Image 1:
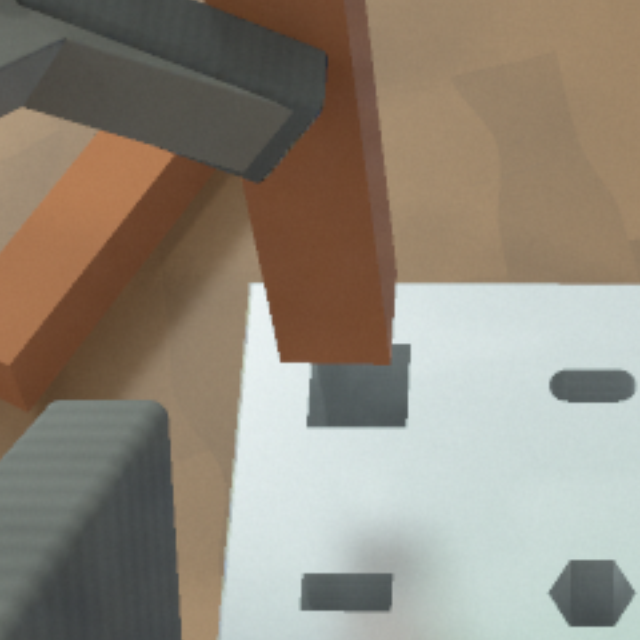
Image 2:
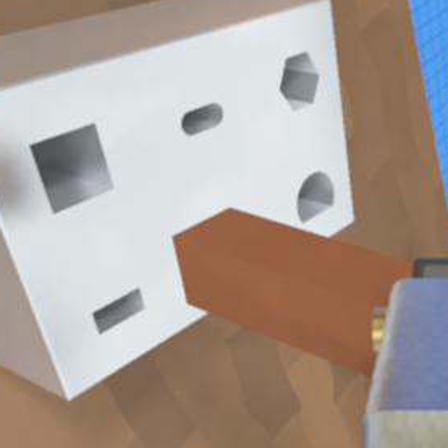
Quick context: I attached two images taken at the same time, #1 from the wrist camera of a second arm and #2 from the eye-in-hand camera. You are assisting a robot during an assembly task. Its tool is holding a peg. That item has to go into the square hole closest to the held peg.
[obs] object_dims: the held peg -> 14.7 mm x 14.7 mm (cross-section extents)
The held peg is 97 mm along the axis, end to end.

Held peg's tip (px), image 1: [339, 317]
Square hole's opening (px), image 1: [359, 385]
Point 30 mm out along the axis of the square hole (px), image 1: [339, 268]
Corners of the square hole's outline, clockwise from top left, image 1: [312, 343], [410, 343], [406, 427], [306, 427]
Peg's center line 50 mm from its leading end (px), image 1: [301, 80]
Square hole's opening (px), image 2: [74, 168]
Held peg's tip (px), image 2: [208, 255]
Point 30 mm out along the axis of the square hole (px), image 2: [171, 196]
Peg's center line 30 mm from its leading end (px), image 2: [328, 297]
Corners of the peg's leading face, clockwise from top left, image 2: [171, 236], [230, 206], [241, 271], [186, 304]
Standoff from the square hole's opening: 35.4 mm
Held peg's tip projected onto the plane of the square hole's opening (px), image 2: [95, 217]
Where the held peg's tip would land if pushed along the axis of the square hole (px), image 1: [362, 452]
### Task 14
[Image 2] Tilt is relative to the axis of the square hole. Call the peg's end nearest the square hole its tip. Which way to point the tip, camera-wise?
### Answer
Away from the camera.
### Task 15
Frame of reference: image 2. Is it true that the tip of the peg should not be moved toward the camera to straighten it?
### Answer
Yes
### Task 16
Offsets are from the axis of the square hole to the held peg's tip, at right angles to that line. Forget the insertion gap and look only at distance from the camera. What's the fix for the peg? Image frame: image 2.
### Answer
Move it toward the camera.
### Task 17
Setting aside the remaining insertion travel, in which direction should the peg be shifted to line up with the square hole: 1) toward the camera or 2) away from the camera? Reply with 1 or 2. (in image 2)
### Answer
1
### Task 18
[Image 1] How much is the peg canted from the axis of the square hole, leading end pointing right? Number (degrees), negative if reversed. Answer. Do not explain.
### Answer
-0.4
